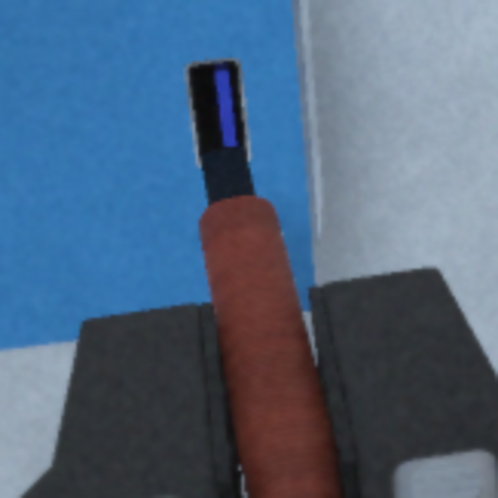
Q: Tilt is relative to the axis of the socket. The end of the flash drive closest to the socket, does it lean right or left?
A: It leans left.
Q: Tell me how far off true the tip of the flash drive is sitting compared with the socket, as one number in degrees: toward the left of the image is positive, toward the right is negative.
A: 3°
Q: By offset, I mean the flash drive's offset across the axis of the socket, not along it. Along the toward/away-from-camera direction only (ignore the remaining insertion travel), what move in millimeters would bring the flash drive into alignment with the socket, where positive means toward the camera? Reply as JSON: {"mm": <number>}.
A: {"mm": 2.6}
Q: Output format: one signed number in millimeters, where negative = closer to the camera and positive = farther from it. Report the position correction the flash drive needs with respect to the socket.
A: -2.6
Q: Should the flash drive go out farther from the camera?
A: No
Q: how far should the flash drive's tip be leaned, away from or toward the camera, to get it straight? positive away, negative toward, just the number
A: +2°
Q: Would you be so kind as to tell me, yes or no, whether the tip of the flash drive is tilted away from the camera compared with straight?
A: No
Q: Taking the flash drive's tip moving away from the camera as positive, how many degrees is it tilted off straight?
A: -2°
